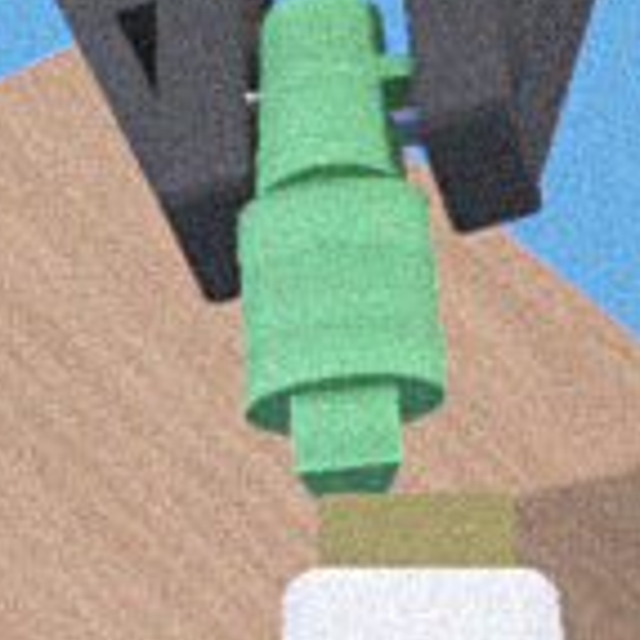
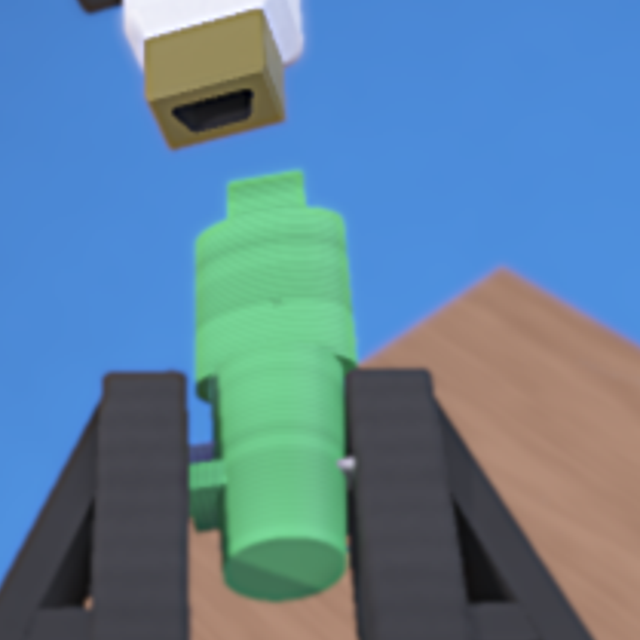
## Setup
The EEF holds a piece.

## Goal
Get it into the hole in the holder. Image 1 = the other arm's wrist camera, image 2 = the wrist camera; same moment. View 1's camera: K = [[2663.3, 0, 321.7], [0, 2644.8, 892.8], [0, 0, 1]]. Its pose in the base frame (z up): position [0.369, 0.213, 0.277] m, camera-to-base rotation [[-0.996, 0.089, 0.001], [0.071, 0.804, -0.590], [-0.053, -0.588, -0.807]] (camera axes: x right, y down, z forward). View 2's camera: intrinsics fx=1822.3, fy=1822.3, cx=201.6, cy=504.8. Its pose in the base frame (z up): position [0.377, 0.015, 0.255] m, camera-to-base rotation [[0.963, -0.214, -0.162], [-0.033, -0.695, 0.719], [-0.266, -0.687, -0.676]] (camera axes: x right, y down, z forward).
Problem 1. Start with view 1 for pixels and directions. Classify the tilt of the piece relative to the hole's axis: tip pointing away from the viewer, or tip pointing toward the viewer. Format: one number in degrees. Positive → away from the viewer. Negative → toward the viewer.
+9
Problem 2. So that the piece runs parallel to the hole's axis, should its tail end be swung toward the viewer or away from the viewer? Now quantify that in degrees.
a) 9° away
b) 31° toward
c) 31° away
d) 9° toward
a
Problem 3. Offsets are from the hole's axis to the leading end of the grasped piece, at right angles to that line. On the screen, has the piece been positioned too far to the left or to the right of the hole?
It has been positioned too far to the left.
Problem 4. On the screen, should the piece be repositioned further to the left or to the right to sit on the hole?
It should be repositioned further to the right.
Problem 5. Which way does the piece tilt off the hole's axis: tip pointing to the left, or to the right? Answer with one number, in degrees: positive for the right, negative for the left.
+2
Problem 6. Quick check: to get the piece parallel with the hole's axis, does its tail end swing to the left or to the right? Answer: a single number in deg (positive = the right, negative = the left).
+2
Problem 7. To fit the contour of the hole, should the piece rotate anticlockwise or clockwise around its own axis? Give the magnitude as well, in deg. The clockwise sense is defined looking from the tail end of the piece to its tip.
Anticlockwise, 7°
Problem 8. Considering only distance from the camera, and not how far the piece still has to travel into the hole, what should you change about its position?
Move it closer to the camera
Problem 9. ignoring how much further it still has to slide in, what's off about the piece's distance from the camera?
it's too far
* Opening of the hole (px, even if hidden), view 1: (415, 537)
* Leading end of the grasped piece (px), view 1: (350, 481)
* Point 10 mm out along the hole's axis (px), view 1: (410, 413)
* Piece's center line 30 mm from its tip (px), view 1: (326, 96)
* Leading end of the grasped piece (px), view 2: (267, 187)
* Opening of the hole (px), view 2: (216, 112)
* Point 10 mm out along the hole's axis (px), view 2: (218, 212)
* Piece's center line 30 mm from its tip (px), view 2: (280, 490)
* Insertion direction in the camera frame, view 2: [-0.01, -0.81, 0.59]
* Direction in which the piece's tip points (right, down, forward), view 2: [0.00, -0.70, 0.71]
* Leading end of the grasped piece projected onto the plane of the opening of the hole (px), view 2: (263, 119)
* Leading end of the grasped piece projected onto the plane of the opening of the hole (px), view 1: (351, 567)
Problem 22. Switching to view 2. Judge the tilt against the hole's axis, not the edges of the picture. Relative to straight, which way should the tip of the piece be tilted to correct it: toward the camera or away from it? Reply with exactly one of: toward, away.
toward
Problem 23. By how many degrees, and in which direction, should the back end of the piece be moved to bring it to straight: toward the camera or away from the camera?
9°, away from the camera
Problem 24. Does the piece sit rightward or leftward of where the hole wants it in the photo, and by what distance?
Rightward, 3.4 mm
